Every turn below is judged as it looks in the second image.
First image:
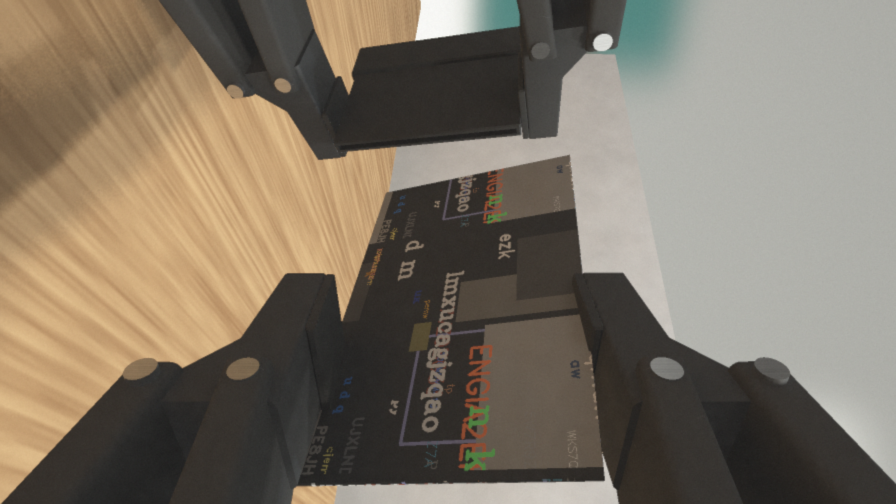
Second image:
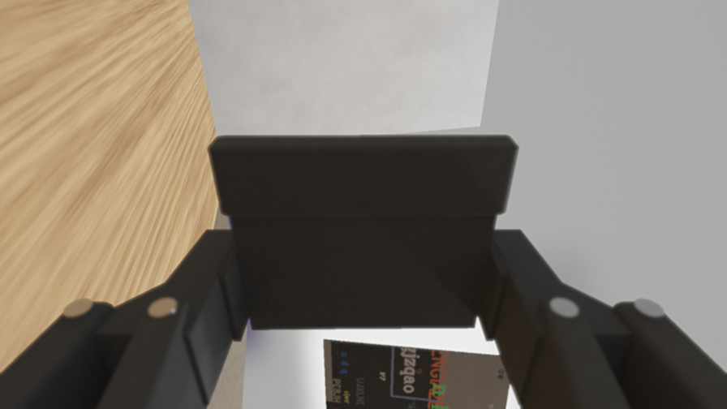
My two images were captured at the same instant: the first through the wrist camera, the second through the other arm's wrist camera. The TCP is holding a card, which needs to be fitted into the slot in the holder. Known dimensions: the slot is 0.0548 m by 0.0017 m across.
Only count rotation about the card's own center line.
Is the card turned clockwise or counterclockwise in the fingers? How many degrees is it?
18° clockwise
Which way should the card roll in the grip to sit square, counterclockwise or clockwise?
counterclockwise
